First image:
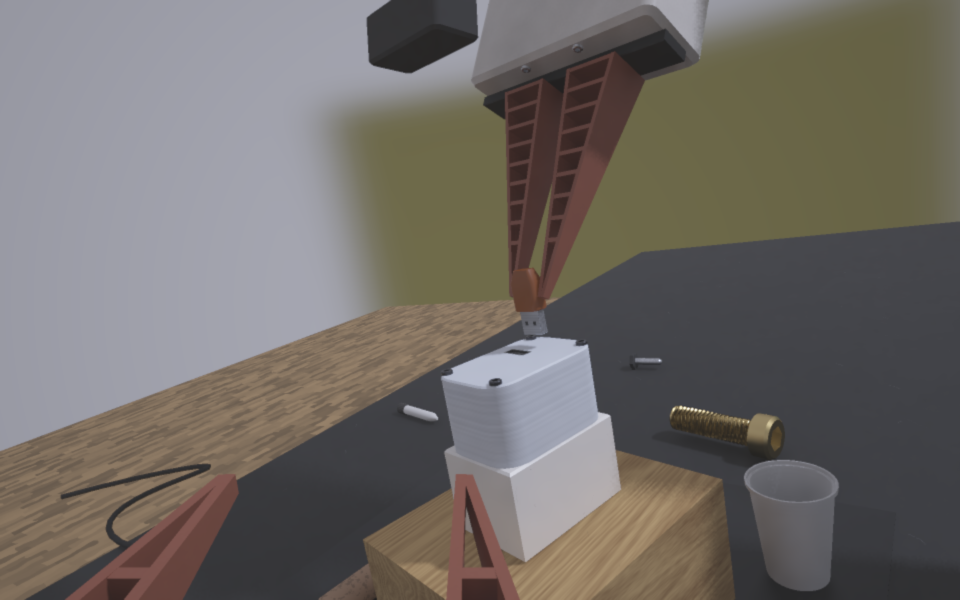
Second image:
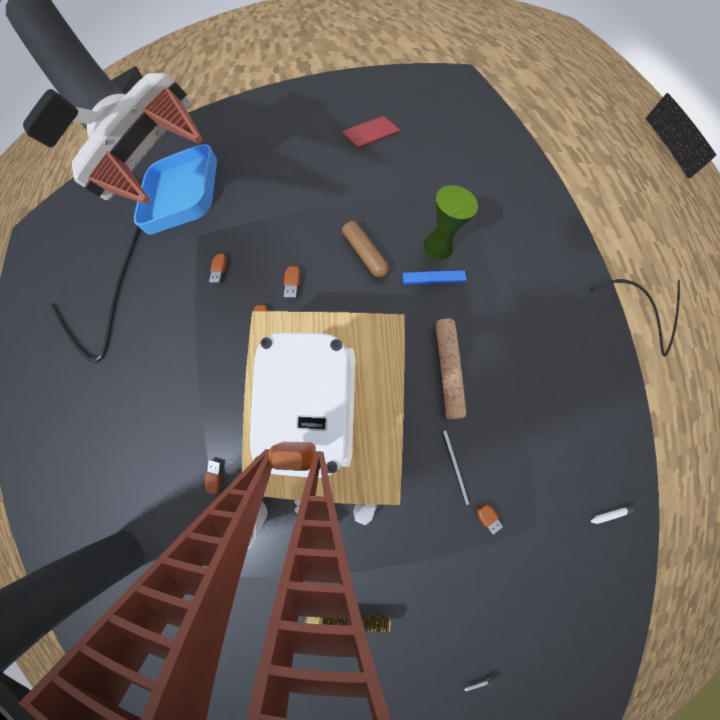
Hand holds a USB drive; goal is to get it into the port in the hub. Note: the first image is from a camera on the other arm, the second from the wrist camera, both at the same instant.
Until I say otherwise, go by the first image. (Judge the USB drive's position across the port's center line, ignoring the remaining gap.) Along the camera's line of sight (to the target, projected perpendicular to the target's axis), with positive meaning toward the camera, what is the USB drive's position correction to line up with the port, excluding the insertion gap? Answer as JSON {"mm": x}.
{"mm": 5.6}
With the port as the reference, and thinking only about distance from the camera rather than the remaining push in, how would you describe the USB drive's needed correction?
Closer to the camera
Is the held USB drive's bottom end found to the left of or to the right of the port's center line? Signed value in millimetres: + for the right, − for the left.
10.3
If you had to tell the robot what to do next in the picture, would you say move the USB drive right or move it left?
I'd say move it left.
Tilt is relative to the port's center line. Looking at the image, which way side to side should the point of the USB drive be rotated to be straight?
Left
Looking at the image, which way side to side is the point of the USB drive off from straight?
Right
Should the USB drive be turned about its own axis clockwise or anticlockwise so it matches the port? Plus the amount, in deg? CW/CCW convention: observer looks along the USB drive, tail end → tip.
2° clockwise
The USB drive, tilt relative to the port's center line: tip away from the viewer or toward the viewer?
toward
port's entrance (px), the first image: [517, 352]
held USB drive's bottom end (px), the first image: [536, 333]
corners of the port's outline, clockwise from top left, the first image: [504, 352], [512, 349], [530, 351], [522, 355]
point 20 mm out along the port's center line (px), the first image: [510, 312]
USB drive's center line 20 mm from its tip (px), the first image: [528, 293]
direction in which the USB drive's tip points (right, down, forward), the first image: [0.20, 0.97, 0.14]
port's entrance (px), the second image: [311, 423]
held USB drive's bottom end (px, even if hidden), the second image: [301, 449]
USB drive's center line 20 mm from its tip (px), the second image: [293, 455]
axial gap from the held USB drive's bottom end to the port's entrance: 6.2 mm
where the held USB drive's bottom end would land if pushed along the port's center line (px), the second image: [304, 447]
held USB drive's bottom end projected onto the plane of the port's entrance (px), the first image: [538, 345]
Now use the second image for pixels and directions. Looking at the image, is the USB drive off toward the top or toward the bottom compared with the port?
It's off toward the bottom of the image.
